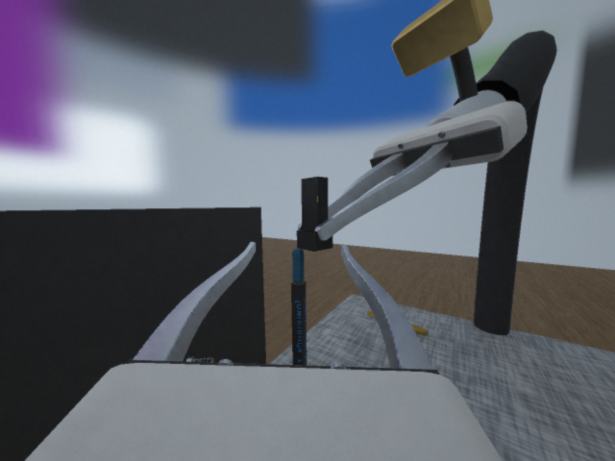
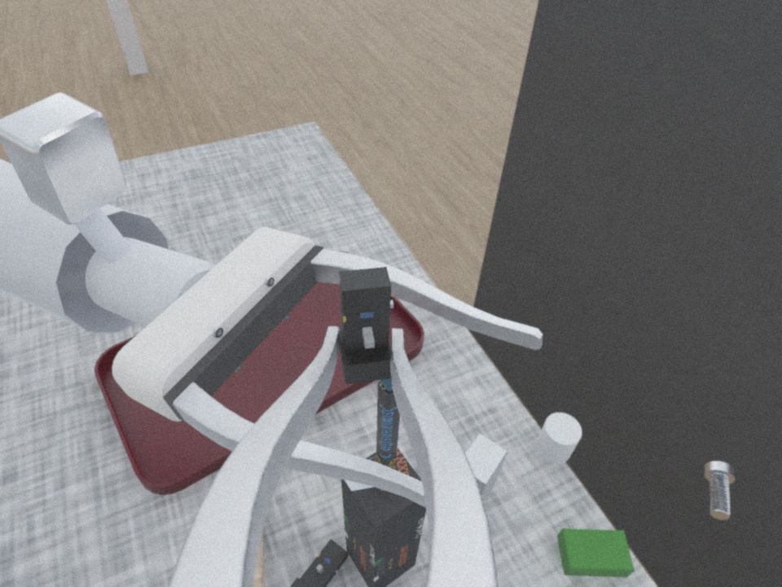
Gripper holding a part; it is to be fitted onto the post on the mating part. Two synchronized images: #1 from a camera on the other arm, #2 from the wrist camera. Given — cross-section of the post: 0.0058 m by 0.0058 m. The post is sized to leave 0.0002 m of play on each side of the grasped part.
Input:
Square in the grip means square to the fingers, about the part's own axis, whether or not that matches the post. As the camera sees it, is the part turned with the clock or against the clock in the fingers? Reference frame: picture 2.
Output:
against
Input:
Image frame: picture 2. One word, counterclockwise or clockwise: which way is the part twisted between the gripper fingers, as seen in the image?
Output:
counterclockwise
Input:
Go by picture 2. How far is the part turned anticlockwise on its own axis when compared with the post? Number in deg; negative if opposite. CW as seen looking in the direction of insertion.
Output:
-24
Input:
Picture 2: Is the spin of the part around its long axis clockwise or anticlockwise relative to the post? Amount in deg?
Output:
Clockwise, 24°
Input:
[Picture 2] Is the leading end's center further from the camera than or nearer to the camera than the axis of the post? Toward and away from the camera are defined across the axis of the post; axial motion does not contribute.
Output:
Nearer
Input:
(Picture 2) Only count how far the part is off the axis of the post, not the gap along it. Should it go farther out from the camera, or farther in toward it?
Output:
Farther out from the camera, 7 mm.
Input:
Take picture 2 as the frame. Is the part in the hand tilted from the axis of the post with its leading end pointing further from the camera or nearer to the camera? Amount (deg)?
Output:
0°
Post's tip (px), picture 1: [298, 249]
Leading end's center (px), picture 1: [314, 248]
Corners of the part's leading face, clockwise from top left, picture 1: [296, 247], [315, 244], [333, 248], [314, 251]
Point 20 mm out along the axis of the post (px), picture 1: [297, 217]
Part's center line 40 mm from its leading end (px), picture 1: [314, 180]
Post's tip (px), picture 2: [392, 351]
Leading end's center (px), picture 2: [365, 362]
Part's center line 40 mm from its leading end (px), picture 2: [364, 281]
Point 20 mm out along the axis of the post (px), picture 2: [394, 314]
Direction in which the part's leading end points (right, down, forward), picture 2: [-0.03, 0.69, 0.73]
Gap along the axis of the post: 2 mm
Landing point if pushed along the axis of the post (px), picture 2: [365, 365]
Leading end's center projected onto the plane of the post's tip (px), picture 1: [314, 250]
